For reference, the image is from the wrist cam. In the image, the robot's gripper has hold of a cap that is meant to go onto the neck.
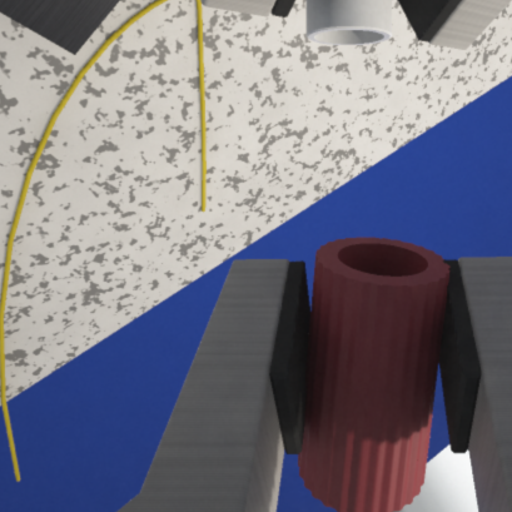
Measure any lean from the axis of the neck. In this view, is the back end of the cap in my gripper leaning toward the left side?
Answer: Yes

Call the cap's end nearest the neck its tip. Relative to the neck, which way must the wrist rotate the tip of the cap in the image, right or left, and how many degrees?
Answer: Left, 6 degrees

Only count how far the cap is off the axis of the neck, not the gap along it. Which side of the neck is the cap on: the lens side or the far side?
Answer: the lens side

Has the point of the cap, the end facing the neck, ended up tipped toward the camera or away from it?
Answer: Toward the camera

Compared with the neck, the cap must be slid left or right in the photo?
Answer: Left
